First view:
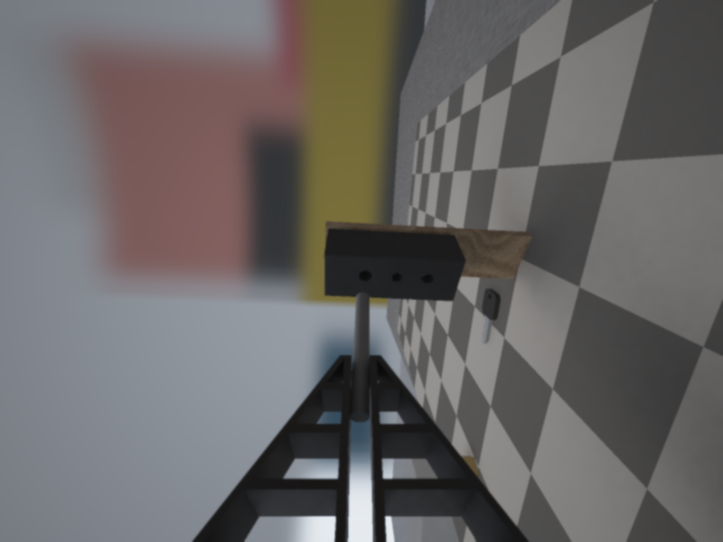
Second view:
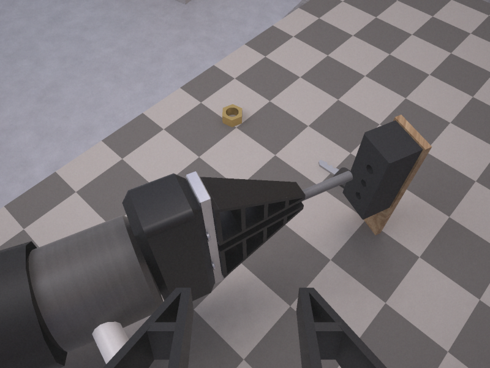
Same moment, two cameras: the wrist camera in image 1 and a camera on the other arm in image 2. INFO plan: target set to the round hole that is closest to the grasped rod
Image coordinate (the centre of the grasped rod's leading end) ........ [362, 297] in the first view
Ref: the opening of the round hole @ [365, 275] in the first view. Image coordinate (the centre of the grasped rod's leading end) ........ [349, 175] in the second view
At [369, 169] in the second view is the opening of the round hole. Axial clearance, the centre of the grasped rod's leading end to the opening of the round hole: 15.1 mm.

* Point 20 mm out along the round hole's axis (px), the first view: [365, 303]
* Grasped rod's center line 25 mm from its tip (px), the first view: [361, 338]
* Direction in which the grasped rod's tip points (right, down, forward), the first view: [0.02, -0.60, 0.80]
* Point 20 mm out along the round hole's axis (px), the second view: [343, 180]
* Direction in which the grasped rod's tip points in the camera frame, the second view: [0.89, -0.35, 0.28]
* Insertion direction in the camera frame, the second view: [0.90, -0.36, 0.25]
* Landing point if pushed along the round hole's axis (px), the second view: [369, 167]
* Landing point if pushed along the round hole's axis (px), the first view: [362, 277]
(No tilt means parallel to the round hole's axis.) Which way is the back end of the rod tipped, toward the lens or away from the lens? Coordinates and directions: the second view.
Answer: Toward the lens
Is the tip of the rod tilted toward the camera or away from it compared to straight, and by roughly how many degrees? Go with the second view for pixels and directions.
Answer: Away from the camera, 2°
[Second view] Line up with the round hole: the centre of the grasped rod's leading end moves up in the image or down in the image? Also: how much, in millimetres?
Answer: 1.4 mm down
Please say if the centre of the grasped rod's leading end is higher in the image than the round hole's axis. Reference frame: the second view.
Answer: Yes
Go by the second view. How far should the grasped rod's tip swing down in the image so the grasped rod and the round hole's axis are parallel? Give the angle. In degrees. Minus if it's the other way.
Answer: 0
